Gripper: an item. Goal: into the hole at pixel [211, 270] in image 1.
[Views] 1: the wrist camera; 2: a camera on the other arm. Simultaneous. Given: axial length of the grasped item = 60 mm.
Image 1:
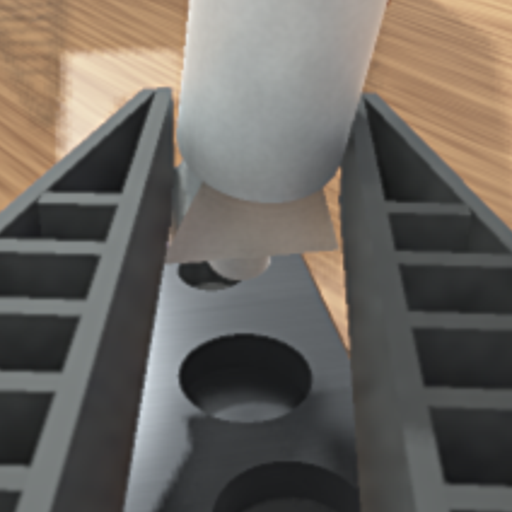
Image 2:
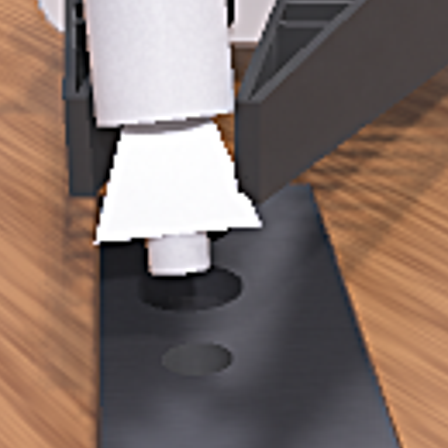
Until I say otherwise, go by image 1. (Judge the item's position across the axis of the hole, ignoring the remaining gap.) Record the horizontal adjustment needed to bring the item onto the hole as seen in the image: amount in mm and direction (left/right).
3.6 mm left

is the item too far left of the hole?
no

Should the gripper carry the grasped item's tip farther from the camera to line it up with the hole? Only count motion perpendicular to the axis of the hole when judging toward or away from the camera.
yes

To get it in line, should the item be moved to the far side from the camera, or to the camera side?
To the far side from the camera, 9.5 mm.

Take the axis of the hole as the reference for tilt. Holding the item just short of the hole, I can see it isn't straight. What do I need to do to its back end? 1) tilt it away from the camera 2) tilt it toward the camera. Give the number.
1

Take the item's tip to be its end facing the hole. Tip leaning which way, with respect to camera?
Away from the camera.

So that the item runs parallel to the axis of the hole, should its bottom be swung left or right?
right

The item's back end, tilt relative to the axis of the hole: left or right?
right

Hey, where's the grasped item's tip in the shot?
[238, 255]

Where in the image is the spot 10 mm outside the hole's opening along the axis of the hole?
[211, 211]

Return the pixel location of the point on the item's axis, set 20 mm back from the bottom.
[258, 147]

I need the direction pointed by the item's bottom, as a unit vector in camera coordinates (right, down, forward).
[-0.10, 0.66, 0.74]

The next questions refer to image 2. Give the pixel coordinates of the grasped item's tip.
[180, 270]

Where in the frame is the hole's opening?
[198, 358]

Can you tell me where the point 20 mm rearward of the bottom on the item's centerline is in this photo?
[166, 127]

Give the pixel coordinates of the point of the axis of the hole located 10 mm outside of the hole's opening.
[196, 294]

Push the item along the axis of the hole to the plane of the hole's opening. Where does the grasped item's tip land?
[181, 326]

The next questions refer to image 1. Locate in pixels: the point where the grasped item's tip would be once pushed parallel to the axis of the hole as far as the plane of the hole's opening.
[237, 310]
